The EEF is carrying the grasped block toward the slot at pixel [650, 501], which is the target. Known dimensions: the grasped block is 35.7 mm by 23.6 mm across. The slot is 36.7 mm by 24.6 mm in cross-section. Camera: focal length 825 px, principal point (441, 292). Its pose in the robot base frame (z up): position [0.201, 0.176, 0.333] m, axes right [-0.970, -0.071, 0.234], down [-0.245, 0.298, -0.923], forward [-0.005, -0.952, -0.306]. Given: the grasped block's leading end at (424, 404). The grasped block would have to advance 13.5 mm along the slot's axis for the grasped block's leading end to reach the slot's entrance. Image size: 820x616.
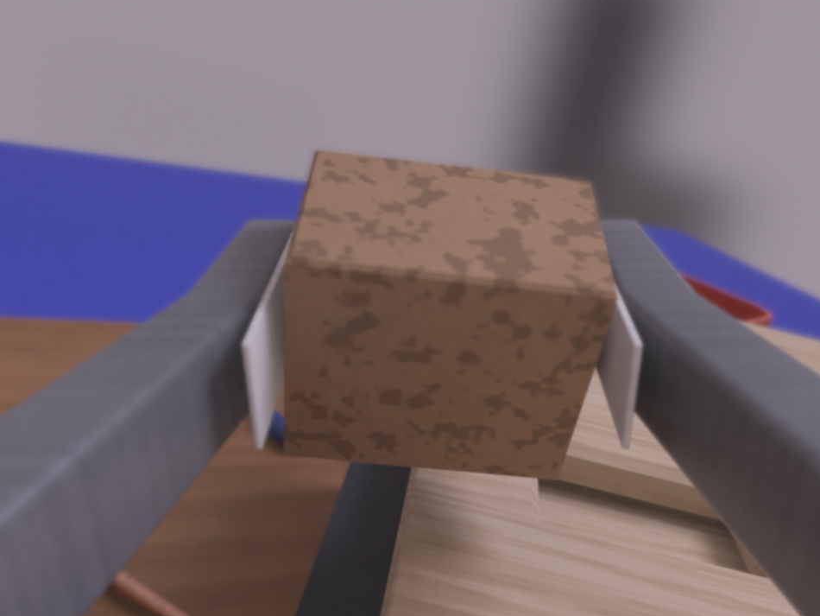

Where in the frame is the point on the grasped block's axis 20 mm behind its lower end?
(441, 295)

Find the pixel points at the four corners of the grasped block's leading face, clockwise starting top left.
(312, 338), (538, 360), (551, 479), (289, 455)

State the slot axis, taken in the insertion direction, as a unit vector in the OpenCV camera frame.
[-0.23, 0.92, 0.31]

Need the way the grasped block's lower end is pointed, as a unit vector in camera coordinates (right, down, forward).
[-0.12, 0.77, 0.63]

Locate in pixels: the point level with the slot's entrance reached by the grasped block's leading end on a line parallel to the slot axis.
(403, 485)

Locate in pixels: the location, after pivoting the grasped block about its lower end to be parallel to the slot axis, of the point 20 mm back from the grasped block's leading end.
(458, 272)

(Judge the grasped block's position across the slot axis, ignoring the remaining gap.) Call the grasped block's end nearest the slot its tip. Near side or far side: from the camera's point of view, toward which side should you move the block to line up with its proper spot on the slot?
Far side

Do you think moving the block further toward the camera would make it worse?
Yes

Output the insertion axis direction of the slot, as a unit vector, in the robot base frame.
[0.00, 0.00, -1.00]

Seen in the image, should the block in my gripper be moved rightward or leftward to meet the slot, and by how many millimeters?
Rightward, 36 mm

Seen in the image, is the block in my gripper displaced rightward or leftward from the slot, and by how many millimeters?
Leftward, 36 mm

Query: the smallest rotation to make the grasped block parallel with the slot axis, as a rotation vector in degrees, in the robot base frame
[21, -4, 0]

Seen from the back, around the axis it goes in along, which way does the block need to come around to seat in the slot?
Clockwise

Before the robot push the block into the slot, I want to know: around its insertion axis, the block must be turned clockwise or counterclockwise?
Clockwise

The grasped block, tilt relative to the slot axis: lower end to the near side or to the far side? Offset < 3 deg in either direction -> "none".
Far side

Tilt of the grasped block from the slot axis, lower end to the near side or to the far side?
Far side

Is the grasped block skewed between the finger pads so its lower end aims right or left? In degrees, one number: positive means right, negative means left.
-7

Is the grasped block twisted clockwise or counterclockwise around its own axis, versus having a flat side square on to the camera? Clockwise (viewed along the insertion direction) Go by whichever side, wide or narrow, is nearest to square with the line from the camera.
Counterclockwise

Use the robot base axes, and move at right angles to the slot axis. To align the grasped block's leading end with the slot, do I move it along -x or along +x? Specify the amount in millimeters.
40 mm -x
